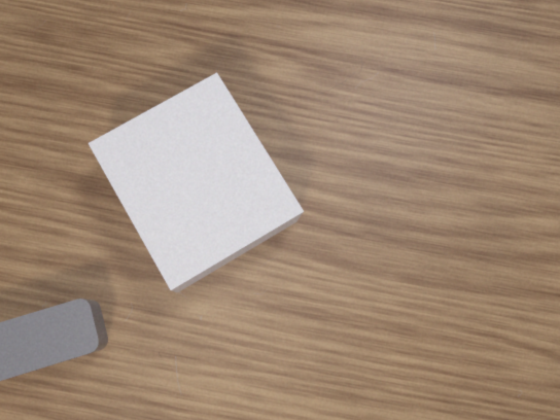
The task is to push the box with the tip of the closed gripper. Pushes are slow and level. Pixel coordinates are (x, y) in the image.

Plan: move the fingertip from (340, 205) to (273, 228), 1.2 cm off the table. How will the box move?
It slides, and turns clockwise by about 10° (seen from above).
